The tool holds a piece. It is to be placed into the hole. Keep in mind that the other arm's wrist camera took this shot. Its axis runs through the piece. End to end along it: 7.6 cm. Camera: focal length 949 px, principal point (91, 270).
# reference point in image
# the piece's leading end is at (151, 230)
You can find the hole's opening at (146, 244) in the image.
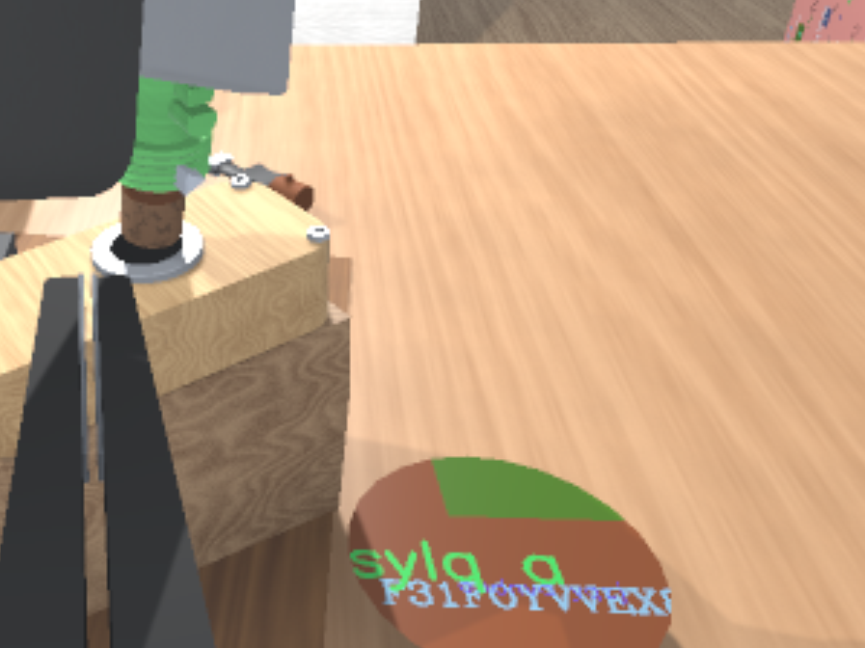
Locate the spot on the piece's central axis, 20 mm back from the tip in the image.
(155, 170)

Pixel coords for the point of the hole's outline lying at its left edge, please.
(111, 248)

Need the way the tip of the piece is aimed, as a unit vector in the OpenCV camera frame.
[-0.02, 0.79, 0.61]

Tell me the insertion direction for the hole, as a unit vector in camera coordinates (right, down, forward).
[0.13, 0.84, 0.53]

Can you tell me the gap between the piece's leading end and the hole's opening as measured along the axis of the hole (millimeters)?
3

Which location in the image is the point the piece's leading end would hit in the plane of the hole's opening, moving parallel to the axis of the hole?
(152, 238)

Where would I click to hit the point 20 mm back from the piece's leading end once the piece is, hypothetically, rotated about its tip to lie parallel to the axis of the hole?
(143, 167)

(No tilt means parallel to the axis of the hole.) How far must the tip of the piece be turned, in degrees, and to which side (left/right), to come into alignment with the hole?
8 degrees, right

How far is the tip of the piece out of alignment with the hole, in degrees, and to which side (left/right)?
8 degrees, left

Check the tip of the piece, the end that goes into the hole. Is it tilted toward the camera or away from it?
Away from it

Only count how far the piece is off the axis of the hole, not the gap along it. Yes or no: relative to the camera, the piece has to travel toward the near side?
Yes

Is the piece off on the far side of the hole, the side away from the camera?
Yes
